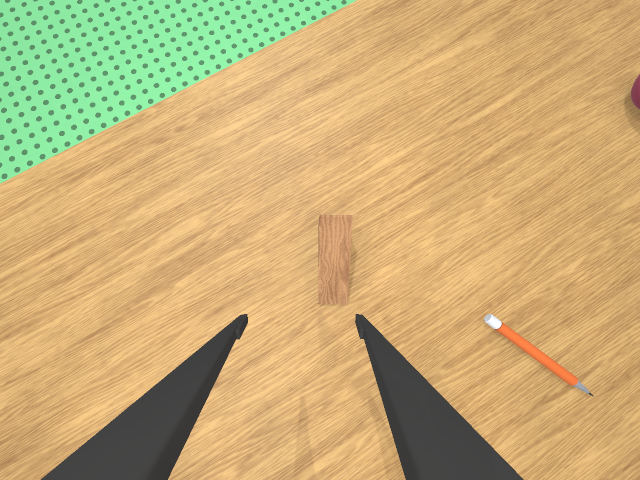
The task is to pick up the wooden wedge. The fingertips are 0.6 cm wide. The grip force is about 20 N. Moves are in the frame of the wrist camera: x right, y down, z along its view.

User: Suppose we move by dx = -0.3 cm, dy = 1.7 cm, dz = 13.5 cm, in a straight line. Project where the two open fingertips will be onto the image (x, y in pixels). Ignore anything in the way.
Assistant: (280, 295) and (335, 295)

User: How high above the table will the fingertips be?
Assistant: -0.5 cm

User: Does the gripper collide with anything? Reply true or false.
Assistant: true

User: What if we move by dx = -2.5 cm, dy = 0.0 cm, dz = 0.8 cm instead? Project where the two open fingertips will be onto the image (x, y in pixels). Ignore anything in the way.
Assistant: (210, 313) and (312, 313)

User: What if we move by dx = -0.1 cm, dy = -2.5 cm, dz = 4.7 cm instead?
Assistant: (264, 265) and (344, 265)

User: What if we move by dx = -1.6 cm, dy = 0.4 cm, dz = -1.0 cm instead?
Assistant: (211, 332) and (327, 331)

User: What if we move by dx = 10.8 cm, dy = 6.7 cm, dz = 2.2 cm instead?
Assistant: (421, 409) and (513, 408)

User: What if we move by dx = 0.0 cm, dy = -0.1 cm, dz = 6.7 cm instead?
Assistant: (271, 291) and (343, 291)

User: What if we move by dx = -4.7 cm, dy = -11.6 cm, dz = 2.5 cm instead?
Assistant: (188, 133) and (279, 134)

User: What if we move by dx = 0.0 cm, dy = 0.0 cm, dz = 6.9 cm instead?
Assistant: (271, 292) and (343, 292)
